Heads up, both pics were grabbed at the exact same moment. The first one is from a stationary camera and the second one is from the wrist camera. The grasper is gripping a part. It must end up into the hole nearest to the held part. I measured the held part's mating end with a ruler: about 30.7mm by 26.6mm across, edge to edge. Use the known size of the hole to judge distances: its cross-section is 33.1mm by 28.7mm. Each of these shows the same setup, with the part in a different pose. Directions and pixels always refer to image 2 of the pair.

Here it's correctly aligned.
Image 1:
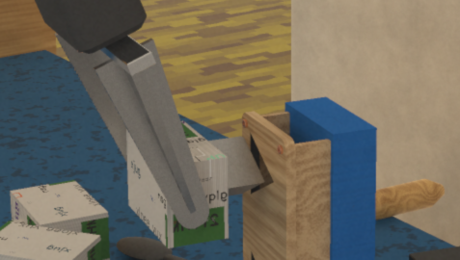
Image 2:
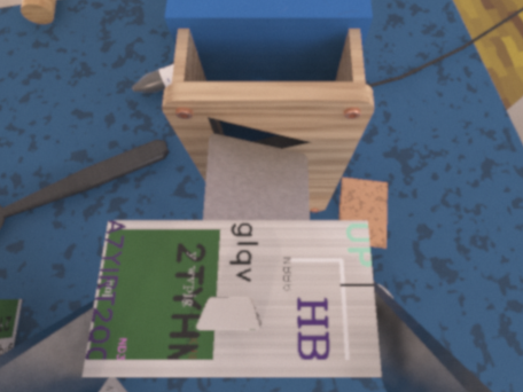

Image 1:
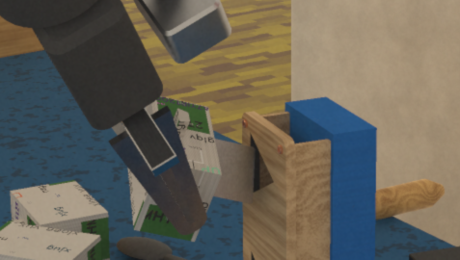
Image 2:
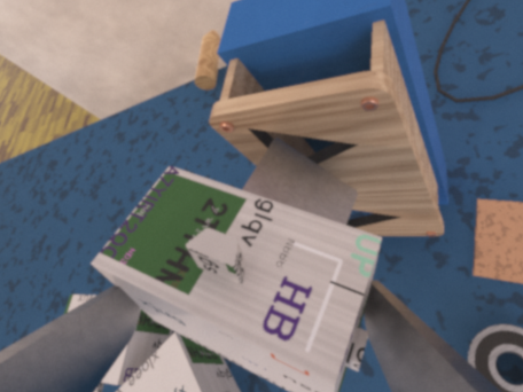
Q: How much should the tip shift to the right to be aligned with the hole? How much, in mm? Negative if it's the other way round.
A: -2.9

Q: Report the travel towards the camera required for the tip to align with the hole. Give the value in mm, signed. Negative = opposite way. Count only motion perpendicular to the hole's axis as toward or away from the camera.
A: +5.3

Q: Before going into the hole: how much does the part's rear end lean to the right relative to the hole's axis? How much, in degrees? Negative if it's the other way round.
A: -17

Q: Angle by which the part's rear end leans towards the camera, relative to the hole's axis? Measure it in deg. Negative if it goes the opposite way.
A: +11
